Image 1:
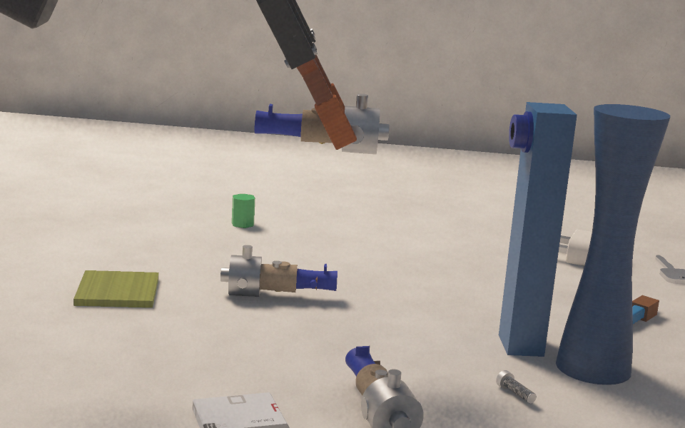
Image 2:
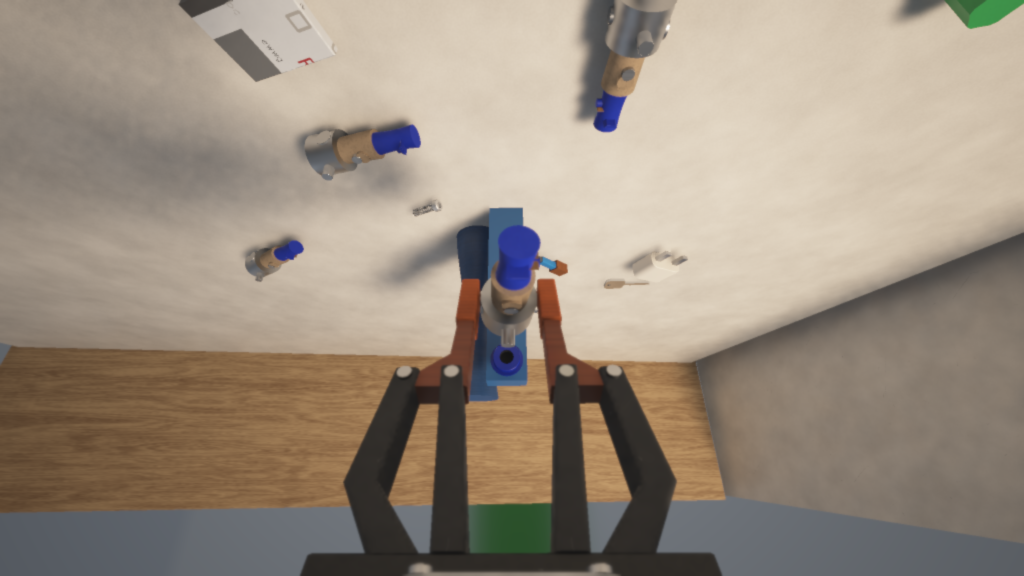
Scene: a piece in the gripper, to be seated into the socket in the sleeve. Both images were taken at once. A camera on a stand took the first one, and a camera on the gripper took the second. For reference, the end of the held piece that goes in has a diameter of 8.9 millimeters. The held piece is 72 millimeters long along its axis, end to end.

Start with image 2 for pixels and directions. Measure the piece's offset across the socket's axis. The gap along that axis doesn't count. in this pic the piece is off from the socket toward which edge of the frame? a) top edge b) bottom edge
a
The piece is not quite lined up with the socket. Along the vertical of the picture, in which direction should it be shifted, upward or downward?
Downward
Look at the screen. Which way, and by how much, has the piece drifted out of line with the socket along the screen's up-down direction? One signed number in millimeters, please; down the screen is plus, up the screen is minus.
-4.5 mm
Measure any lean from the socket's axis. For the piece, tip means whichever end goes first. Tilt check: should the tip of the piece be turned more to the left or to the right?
right
